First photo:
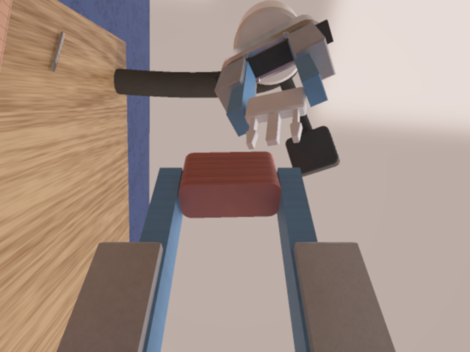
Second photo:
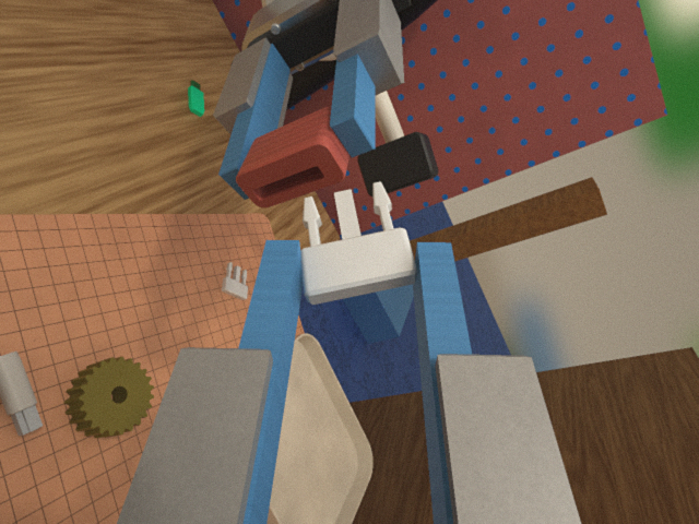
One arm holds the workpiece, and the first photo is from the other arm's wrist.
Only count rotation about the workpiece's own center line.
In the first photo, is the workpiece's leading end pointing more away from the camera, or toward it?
toward
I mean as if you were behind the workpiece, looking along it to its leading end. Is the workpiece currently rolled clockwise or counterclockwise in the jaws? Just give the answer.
counterclockwise
